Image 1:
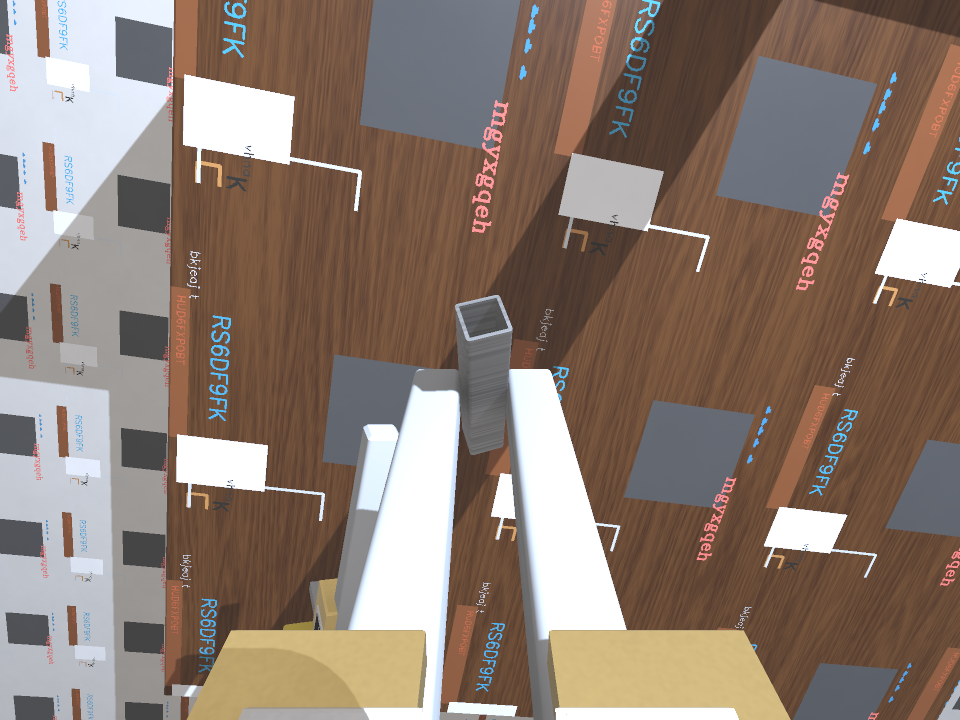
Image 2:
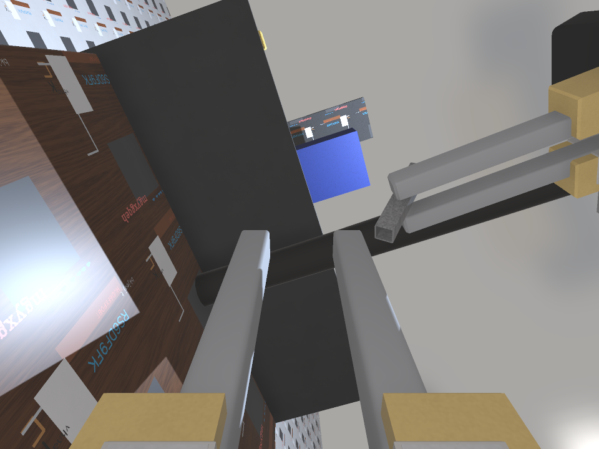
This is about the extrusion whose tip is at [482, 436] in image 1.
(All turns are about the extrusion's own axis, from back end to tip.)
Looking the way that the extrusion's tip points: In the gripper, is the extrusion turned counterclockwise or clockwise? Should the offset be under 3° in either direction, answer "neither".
Counterclockwise

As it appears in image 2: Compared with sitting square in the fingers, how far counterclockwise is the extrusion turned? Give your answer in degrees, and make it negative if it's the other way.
-17

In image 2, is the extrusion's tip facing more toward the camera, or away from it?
Toward

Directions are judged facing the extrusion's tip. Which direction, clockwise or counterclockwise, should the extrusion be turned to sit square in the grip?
Counterclockwise

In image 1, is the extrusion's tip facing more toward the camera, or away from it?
Away
